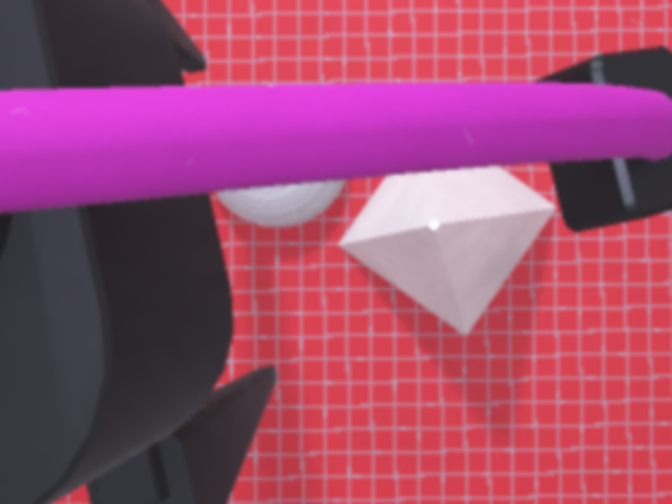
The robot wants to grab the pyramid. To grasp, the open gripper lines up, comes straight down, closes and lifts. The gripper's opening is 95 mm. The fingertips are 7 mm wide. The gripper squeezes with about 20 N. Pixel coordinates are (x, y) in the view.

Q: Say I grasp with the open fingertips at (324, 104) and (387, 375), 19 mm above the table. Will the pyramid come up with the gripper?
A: No
